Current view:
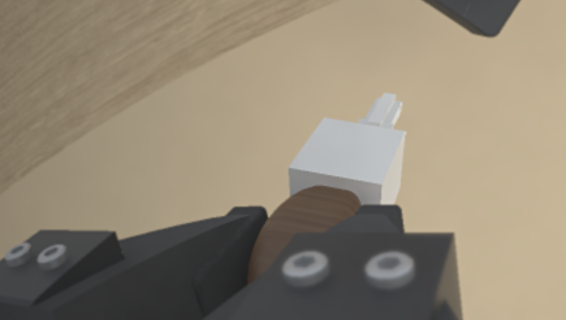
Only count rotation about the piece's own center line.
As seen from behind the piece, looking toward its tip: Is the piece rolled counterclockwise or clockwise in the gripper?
Clockwise
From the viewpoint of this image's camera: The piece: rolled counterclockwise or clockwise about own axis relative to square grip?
Clockwise
